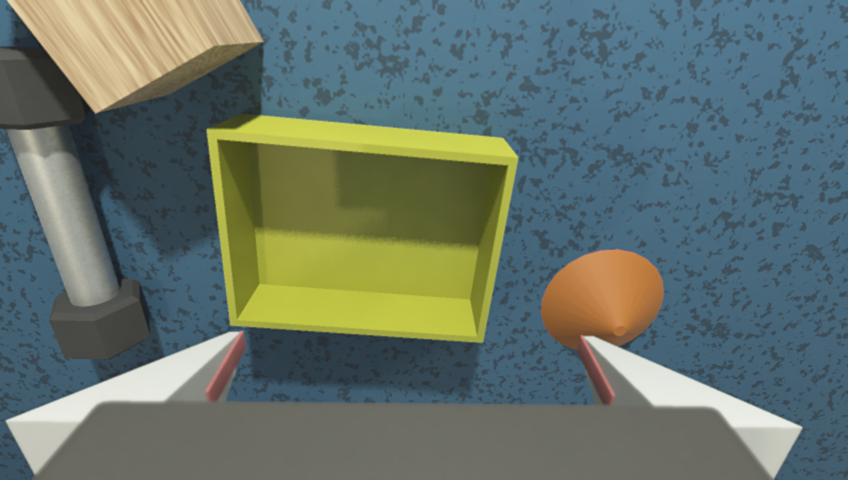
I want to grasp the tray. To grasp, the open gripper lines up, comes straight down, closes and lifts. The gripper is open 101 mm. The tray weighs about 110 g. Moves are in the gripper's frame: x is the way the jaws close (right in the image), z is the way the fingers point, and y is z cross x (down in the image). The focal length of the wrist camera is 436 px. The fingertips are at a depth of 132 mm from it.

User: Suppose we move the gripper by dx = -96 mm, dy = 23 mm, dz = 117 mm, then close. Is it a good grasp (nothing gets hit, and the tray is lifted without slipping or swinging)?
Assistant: Yes.

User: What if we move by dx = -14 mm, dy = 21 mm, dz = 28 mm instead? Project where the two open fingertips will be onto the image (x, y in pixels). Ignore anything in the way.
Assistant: (241, 335) and (508, 339)

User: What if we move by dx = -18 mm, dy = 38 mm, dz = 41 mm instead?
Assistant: (249, 348) and (488, 351)

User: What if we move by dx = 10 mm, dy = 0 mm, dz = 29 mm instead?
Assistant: (302, 287) and (579, 291)
